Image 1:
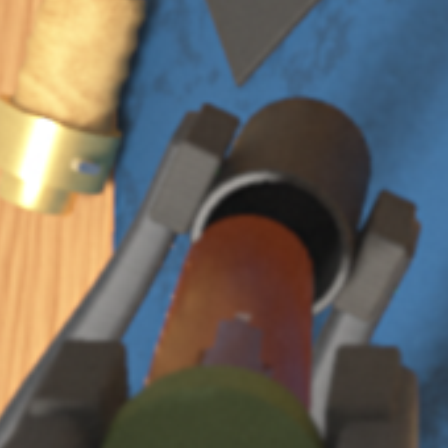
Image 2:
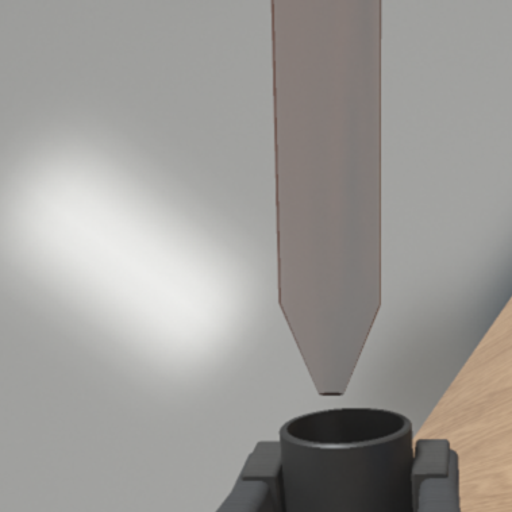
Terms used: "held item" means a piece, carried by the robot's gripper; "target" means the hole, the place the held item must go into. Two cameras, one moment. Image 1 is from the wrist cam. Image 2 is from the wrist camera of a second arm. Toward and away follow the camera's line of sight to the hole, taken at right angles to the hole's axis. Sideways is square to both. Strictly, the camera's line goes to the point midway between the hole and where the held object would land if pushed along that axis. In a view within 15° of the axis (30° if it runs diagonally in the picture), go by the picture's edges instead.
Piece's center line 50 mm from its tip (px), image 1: [238, 338]
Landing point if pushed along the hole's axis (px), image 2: [333, 425]
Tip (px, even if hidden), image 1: [251, 255]
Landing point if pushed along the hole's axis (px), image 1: [256, 243]

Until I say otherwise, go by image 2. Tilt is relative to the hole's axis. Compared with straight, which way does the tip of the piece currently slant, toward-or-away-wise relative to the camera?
Toward the camera
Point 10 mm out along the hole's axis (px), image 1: [263, 269]
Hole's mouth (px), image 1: [270, 250]

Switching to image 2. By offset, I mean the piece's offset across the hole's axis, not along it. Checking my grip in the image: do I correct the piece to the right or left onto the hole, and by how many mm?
Right, 2.5 mm

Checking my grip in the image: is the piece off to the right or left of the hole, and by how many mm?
Left, 2.5 mm
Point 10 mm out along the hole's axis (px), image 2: [342, 375]
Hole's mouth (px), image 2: [346, 425]
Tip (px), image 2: [331, 394]
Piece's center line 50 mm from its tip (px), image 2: [328, 121]

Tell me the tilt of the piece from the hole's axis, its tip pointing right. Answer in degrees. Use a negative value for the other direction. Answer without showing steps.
-3

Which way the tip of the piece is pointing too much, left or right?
It points too much to the left.

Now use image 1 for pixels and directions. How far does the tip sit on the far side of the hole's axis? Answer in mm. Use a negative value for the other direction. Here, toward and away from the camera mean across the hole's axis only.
-0.2
